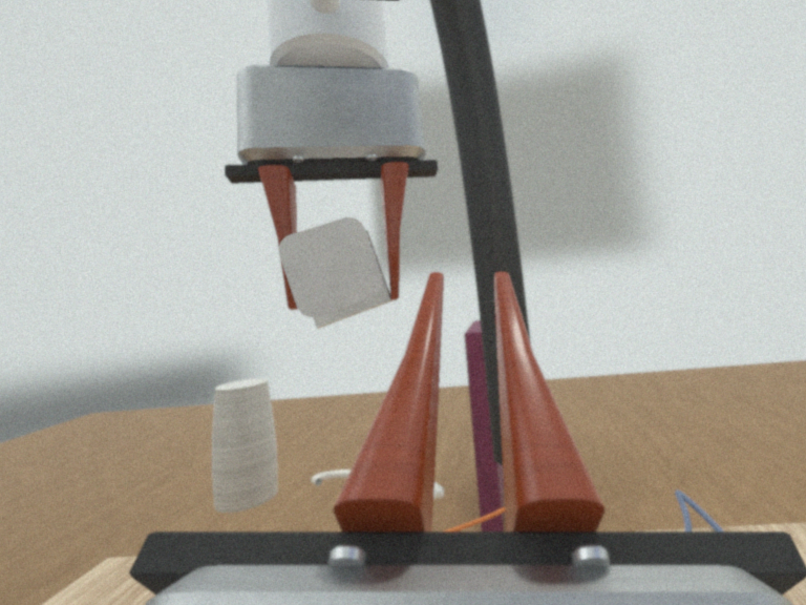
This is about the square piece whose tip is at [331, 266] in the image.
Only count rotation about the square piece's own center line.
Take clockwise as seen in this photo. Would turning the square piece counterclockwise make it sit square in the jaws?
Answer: No
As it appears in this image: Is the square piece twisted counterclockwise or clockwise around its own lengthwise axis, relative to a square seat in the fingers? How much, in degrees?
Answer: Counterclockwise, 15°
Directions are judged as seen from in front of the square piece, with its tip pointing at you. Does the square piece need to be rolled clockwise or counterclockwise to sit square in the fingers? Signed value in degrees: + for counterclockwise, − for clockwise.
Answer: -15
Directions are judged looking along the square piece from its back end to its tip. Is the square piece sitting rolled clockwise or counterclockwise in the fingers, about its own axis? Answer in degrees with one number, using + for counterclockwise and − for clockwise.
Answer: -15
